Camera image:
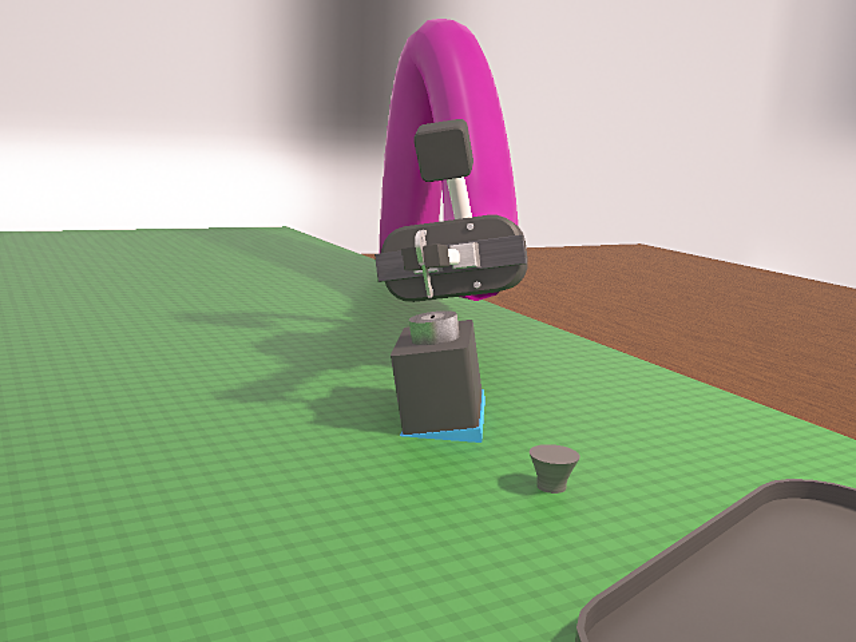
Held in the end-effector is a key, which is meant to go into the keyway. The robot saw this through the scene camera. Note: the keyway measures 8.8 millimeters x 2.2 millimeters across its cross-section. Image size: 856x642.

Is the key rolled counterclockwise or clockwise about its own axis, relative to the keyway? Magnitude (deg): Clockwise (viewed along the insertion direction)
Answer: Unclear from this view: probably between 40° clockwise and 5° counterclockwise. I'd look again from closer, or from another side.
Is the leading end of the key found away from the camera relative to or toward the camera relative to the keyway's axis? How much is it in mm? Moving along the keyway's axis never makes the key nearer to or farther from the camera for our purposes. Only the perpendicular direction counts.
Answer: Unclear from this view: probably between 10 mm toward and 7 mm away. A closer look or another angle would help.
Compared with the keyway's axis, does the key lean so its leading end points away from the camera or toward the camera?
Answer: away
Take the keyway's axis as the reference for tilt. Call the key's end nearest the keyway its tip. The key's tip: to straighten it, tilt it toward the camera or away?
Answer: Toward, by 14°.
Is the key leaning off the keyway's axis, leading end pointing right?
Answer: yes
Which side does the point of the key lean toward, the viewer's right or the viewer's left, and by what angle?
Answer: The viewer's right, 2°
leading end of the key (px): [430, 296]
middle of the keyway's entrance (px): [432, 316]
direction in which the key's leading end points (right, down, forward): [0.17, 0.87, 0.46]
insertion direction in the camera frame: [0.14, 0.96, 0.22]
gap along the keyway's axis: 12 mm
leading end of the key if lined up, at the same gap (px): [430, 298]
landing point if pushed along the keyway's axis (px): [433, 315]
